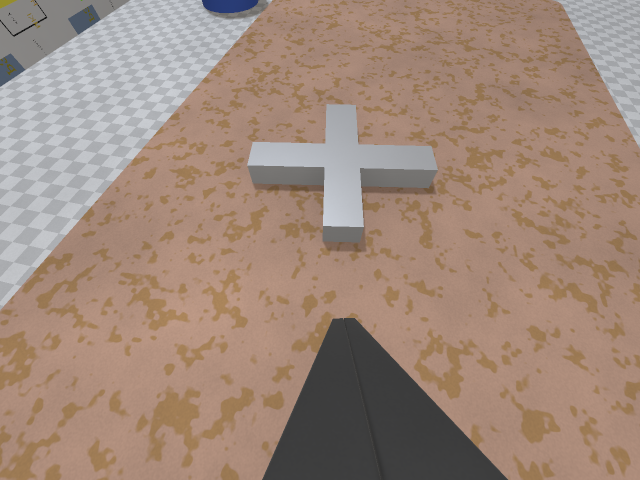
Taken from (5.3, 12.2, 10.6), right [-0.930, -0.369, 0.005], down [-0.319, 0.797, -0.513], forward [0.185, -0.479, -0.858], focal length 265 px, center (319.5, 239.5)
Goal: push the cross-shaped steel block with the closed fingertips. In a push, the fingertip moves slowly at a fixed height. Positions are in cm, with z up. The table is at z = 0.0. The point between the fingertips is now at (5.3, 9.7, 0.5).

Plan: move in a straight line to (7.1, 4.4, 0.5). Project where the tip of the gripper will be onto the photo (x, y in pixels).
(342, 205)

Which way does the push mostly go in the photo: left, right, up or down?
up

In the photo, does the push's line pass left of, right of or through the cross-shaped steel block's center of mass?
Through it

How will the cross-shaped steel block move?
It slides along with almost no turn.

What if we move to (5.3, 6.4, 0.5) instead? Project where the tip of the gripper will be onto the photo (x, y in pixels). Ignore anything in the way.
(368, 251)

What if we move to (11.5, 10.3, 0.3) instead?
(195, 283)
